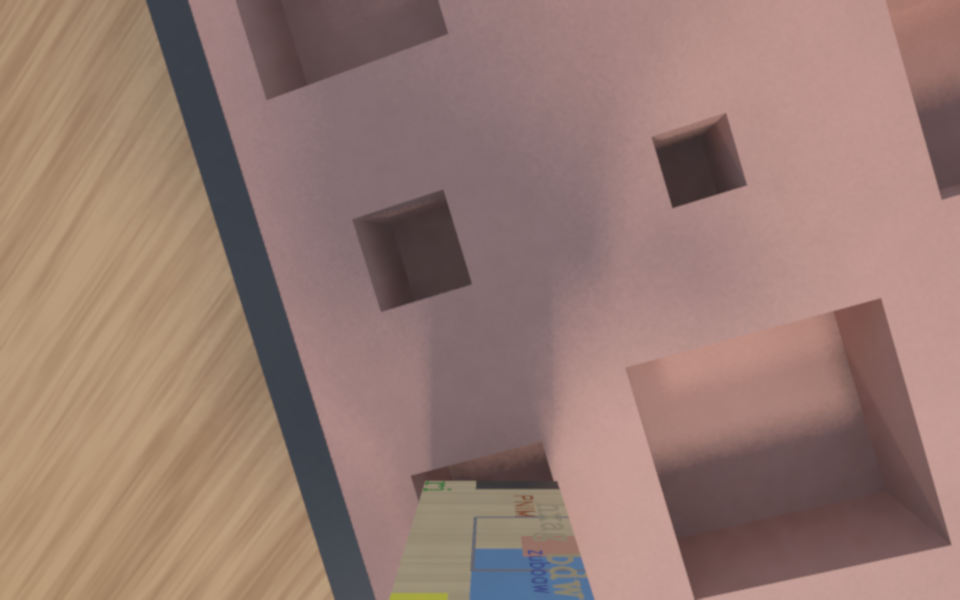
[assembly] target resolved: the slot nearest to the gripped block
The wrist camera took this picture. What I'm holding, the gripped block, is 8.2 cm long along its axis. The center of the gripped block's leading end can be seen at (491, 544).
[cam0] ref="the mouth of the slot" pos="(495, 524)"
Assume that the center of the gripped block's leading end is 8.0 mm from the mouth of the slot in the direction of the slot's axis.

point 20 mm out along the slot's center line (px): (480, 572)
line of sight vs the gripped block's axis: 22 deg
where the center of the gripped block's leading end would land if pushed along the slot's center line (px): (496, 527)
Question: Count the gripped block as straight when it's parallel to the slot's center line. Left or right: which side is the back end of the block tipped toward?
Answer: Right
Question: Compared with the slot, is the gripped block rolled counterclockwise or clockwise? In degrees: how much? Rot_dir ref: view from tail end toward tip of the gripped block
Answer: clockwise, 17 deg
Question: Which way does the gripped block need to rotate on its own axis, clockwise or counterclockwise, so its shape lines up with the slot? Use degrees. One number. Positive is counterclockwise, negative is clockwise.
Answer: +17
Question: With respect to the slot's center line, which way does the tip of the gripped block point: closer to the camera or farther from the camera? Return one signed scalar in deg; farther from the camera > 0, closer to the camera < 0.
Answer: +4
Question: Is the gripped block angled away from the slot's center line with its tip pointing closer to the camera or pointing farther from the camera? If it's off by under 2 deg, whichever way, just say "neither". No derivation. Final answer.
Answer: farther
